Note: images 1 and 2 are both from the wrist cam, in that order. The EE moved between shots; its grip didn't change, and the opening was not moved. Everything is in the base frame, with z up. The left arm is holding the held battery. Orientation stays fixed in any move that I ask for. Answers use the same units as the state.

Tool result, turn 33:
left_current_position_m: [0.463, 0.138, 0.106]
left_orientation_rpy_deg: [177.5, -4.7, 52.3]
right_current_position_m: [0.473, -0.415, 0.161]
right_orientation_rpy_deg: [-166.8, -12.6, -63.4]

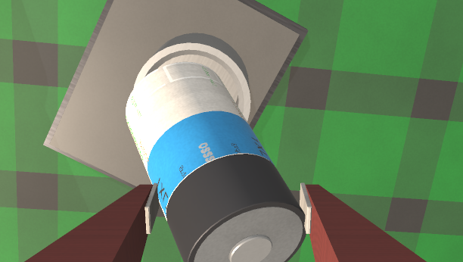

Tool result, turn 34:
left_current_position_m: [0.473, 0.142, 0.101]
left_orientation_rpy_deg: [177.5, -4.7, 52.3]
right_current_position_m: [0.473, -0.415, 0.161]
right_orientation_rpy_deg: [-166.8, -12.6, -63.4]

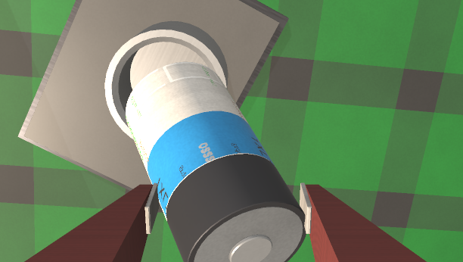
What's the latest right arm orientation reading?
[-166.8, -12.6, -63.4]
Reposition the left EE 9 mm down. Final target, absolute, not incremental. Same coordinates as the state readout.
[0.473, 0.142, 0.092]
